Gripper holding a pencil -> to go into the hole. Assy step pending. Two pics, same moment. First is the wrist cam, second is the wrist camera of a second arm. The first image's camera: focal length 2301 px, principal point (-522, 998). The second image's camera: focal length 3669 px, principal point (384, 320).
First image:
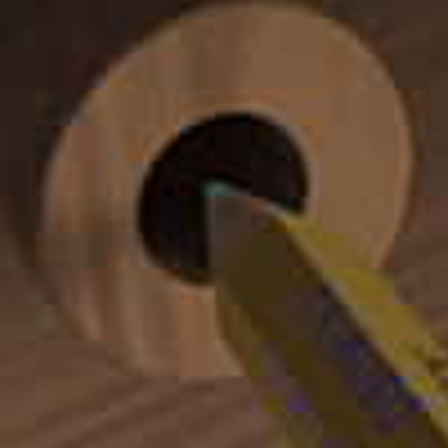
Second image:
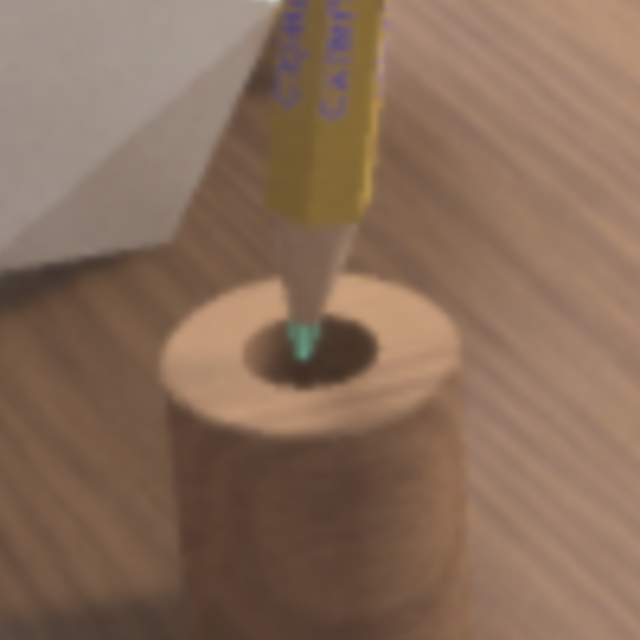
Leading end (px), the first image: (211, 189)
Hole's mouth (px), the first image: (222, 201)
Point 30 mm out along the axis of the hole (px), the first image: (393, 347)
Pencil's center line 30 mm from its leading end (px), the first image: (382, 421)
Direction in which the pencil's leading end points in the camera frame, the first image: [-0.05, -0.66, 0.75]
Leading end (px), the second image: (301, 355)
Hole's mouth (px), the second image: (310, 350)
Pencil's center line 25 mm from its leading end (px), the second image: (331, 56)
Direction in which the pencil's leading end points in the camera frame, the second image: [-0.10, 0.87, 0.49]
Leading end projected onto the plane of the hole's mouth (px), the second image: (301, 357)
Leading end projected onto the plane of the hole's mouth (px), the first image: (210, 188)

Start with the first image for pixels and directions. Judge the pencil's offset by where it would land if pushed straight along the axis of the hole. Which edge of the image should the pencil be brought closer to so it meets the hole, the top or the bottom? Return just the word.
bottom

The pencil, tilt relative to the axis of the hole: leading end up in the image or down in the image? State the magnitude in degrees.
Up, 9°

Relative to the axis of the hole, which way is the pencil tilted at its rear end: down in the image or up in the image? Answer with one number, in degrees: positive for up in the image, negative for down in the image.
-9

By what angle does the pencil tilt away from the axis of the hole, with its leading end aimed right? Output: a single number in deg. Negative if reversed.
-2

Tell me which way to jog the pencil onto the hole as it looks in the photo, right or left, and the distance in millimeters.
Right, 0.9 millimeters
